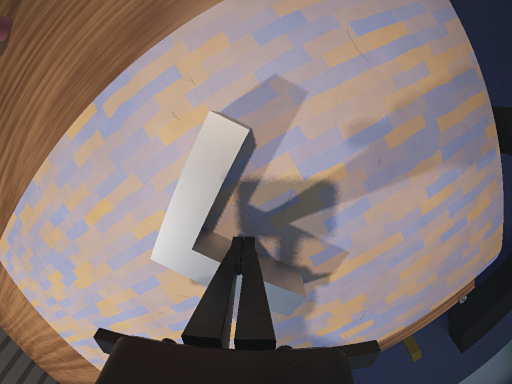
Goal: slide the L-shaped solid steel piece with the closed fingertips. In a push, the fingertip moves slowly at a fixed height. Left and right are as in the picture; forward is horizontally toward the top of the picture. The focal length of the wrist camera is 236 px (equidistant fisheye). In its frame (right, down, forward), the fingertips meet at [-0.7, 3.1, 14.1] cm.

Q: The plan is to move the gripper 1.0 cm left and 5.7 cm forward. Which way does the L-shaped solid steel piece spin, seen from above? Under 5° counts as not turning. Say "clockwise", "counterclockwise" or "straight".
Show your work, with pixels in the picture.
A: The push goes from [243, 242] to [224, 147].
In the picture, it goes mostly up.
The center of mass is at [220, 233].
The push's line passes right of the center of mass.
Pushing up, right of the center of mass, turns it counterclockwise.
Answer: counterclockwise

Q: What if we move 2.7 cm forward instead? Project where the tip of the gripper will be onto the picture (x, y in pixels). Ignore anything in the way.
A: [243, 200]
